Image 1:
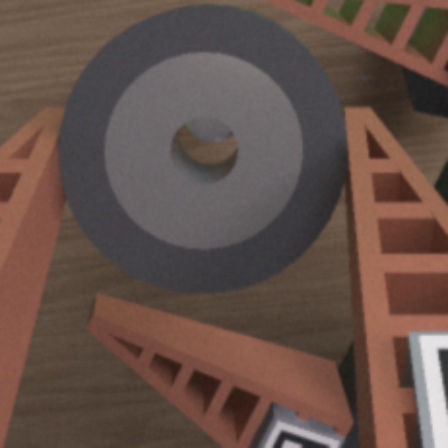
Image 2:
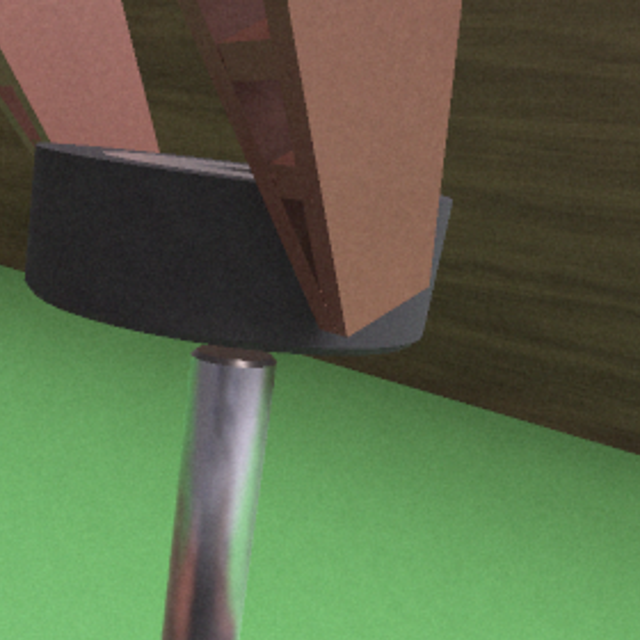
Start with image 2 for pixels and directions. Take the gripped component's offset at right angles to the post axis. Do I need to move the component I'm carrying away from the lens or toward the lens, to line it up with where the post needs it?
I need to move it away from the lens.

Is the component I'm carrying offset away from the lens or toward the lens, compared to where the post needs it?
It's offset toward the lens.

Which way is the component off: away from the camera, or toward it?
toward

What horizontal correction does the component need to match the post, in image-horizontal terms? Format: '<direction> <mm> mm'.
right 1.9 mm

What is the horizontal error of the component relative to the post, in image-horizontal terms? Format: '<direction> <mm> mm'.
left 1.9 mm

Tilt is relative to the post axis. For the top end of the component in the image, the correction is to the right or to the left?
left
